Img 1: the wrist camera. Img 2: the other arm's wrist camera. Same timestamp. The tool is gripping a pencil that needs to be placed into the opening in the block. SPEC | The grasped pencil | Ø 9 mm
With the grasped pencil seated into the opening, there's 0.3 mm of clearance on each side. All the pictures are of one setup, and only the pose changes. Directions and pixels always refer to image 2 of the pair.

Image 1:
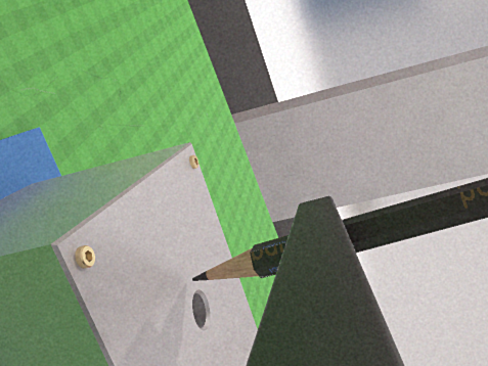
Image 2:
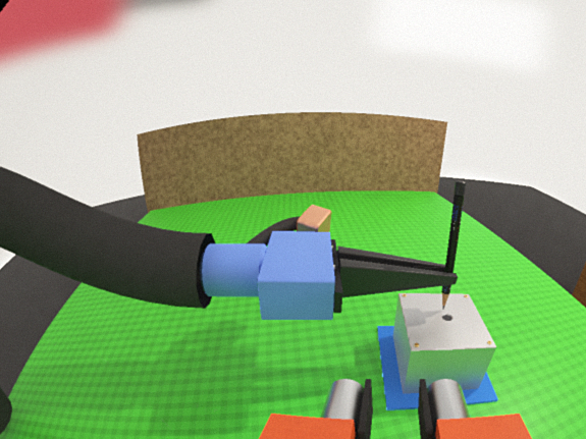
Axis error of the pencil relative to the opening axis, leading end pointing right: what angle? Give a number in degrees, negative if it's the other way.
4

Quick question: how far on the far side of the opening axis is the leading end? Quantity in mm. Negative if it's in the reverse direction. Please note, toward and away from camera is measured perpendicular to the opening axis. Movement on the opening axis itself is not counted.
8.9

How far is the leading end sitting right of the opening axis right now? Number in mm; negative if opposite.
-5.7

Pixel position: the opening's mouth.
[447, 317]

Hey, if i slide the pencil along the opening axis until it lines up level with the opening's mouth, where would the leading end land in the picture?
[442, 310]

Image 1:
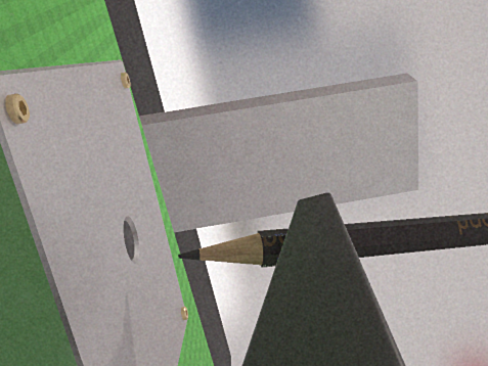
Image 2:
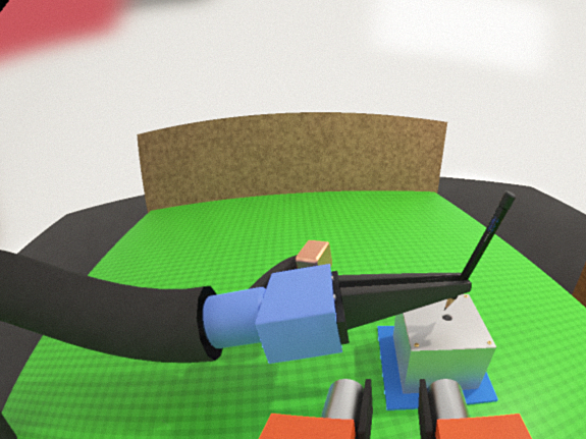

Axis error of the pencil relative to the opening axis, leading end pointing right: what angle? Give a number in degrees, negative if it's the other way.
-14

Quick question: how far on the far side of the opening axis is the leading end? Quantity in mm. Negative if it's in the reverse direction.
-5.9

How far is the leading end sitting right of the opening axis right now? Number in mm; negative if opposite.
-4.3

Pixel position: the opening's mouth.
[447, 317]

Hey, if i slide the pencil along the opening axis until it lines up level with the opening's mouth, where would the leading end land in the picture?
[442, 319]
